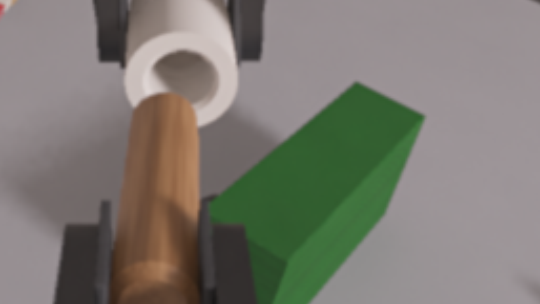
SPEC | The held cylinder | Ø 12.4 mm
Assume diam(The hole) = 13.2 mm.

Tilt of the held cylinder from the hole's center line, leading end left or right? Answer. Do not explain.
right

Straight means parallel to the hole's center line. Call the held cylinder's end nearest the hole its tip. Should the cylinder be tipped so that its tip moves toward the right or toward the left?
Its tip should move toward the left.

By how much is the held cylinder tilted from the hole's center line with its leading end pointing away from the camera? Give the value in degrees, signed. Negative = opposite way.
+7

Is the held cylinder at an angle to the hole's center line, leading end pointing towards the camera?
no

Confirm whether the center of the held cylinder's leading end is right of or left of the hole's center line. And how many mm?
3 mm left

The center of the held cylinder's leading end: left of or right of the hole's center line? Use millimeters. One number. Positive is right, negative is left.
-3

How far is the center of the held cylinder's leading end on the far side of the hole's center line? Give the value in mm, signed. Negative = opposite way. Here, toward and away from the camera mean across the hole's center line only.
0

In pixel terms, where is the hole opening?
(181, 81)

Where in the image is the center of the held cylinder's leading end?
(164, 118)

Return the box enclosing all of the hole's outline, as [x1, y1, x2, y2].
[148, 53, 214, 109]

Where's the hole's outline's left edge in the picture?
(148, 83)

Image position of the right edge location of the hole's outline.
(214, 80)

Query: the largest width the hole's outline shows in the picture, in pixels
66

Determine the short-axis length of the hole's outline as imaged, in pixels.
56

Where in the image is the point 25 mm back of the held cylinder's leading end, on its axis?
(160, 187)

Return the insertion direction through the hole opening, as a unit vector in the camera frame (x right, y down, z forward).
[0.01, -0.45, 0.89]

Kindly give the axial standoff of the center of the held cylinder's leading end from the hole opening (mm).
13

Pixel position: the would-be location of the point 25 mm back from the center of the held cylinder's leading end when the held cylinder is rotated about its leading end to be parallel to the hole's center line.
(166, 202)

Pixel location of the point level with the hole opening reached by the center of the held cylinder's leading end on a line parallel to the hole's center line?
(163, 81)

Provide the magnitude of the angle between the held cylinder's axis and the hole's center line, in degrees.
7
